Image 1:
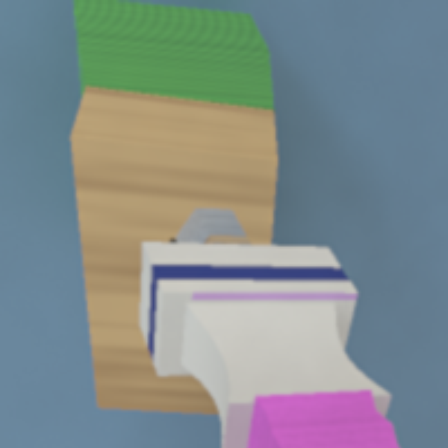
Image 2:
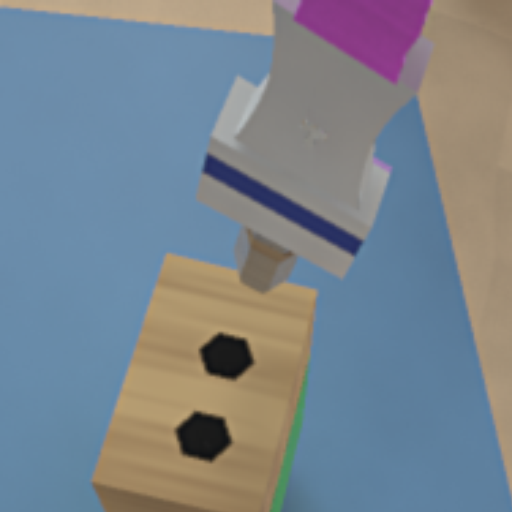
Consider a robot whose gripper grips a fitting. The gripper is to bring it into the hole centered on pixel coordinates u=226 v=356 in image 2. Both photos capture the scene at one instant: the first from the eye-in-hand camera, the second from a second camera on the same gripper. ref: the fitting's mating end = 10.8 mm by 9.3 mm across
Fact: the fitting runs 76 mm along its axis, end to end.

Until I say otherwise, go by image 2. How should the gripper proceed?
Tilt the fitting's back end 14.9° to the left and 3.6° away from the viewer, pivoting on its tip. Twist it 4.1° anticlockwise, as seen from its back end. Move the fitting 6 mm to the left and 11 mm toward the viewer. Then push it straight in.
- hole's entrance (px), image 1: (188, 266)
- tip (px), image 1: (208, 232)
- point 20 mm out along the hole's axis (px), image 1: (183, 335)
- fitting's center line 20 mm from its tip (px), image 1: (244, 304)
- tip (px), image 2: (257, 272)
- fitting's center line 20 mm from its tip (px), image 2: (291, 189)
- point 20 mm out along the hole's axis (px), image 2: (222, 279)
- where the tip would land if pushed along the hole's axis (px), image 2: (257, 309)
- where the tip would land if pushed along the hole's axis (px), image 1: (209, 201)
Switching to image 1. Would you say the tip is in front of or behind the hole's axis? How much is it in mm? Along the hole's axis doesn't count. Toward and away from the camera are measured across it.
12 mm in front
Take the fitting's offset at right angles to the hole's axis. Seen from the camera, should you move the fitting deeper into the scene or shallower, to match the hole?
Deeper
